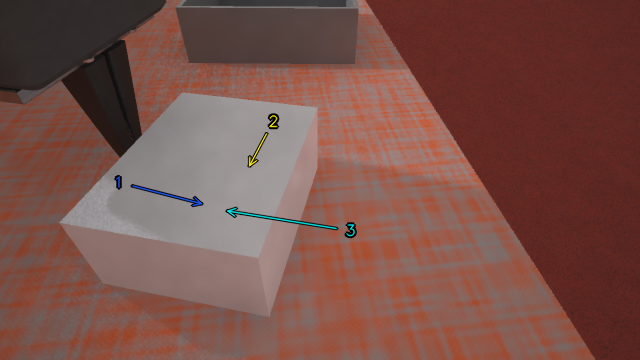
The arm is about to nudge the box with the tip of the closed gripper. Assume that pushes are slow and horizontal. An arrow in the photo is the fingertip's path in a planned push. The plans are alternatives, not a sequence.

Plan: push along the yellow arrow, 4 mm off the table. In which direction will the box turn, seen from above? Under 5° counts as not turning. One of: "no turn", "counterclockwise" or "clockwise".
no turn

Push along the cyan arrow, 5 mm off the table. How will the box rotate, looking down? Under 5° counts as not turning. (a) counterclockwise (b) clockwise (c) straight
c
